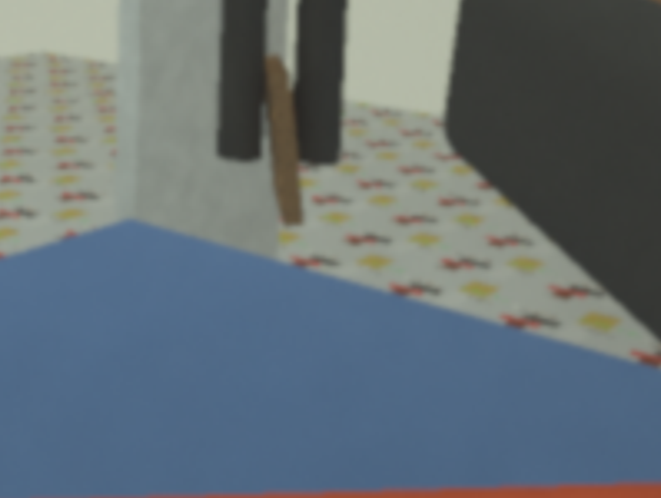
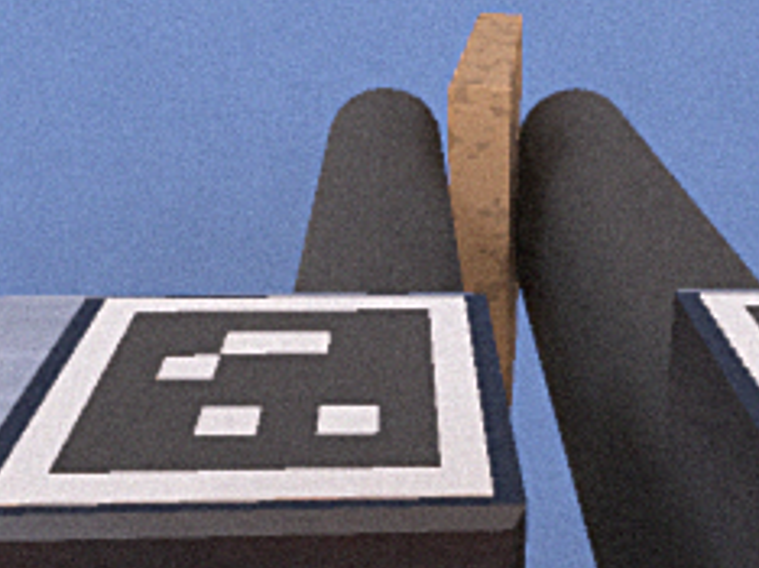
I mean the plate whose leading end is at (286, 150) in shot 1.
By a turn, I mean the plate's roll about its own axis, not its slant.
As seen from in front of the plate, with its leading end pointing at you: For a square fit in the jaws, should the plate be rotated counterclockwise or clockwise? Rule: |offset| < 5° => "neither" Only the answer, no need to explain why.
Clockwise
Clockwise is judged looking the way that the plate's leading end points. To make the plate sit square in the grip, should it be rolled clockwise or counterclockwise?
Counterclockwise
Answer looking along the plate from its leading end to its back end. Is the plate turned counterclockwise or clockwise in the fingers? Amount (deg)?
Counterclockwise, 8°
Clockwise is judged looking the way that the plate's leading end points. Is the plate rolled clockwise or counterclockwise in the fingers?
Clockwise
